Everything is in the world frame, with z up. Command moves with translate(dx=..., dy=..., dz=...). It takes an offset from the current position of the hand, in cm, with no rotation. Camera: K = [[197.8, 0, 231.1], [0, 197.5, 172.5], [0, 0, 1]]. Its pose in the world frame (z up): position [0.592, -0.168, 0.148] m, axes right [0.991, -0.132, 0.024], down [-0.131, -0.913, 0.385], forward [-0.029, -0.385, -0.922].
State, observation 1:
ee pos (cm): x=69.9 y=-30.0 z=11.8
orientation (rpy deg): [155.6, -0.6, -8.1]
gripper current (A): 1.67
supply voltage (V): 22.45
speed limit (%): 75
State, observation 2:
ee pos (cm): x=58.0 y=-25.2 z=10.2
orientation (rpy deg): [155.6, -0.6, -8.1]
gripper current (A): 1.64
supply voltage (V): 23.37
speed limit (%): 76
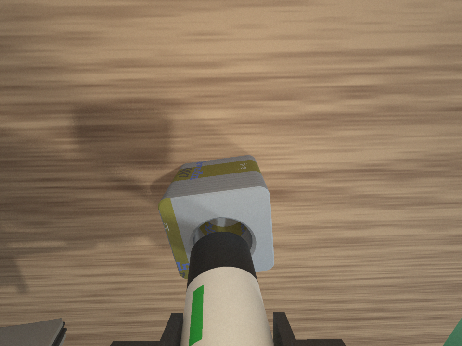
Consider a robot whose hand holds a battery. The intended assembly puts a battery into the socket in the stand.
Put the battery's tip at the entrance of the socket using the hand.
translate(dx=0.1, dy=0.0, dz=-0.8)
